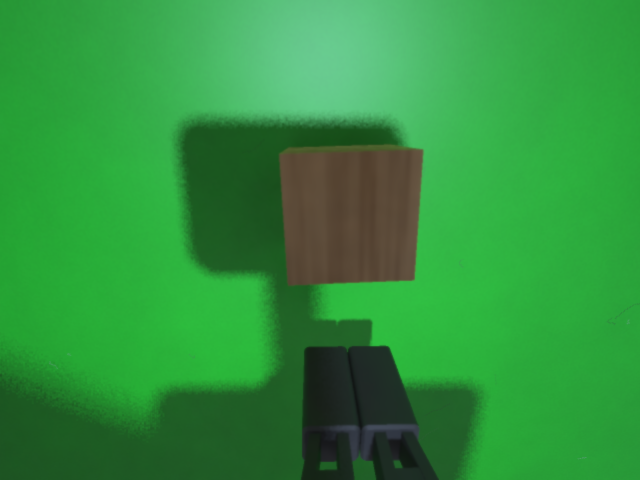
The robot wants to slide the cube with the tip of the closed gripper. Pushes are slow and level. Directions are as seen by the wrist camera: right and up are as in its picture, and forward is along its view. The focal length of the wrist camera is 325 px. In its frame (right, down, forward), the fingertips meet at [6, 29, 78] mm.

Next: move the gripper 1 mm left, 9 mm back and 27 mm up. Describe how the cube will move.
It slides along with almost no turn.

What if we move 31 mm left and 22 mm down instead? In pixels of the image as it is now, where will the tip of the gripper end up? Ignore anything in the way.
[219, 450]

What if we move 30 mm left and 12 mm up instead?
[220, 308]
